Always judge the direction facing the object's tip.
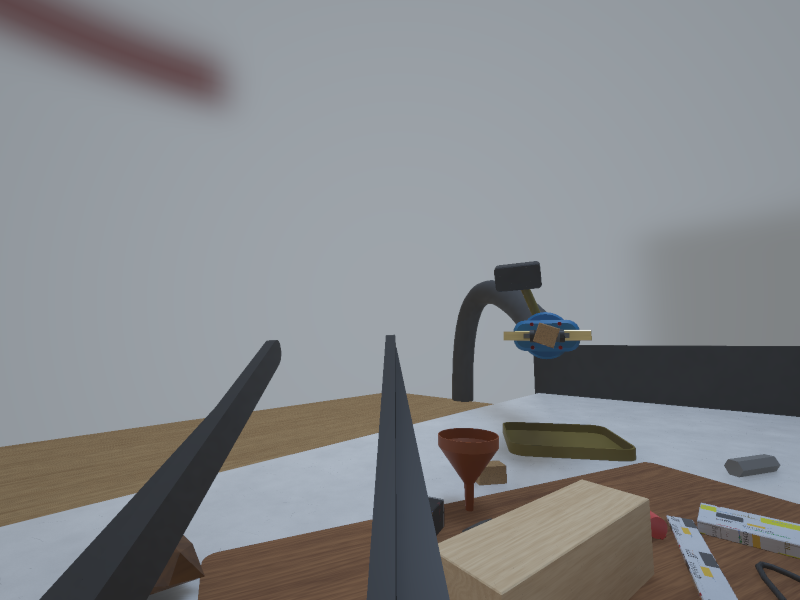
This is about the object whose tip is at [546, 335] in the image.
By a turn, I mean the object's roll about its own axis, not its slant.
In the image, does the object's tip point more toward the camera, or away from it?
Toward
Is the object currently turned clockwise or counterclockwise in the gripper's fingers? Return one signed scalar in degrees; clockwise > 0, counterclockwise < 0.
20
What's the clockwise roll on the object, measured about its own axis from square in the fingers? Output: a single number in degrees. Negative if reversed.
20
